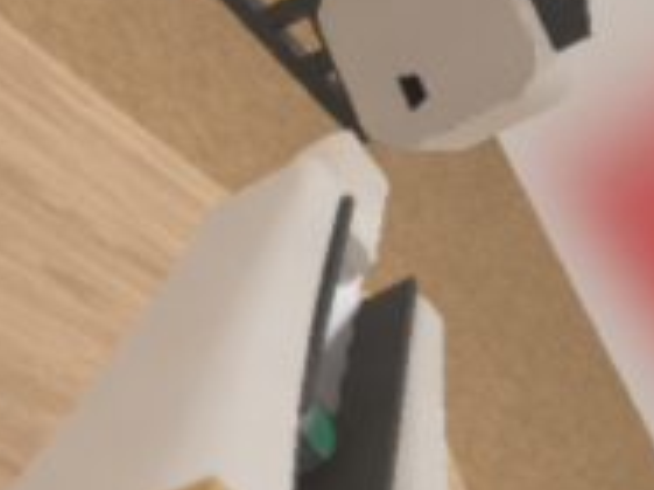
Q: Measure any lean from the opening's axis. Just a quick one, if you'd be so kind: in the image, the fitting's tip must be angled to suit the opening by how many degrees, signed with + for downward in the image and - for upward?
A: +27°

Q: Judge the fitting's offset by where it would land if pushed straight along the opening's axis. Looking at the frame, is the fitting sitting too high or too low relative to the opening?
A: Too low

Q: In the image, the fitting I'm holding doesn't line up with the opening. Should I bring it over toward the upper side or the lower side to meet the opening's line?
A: upper

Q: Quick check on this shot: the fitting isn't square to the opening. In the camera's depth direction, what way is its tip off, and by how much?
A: Away from the camera, 14°

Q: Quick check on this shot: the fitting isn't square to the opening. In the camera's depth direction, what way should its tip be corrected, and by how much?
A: Toward the camera, 14°

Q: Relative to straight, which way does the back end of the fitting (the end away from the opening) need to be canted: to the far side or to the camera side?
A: Far side
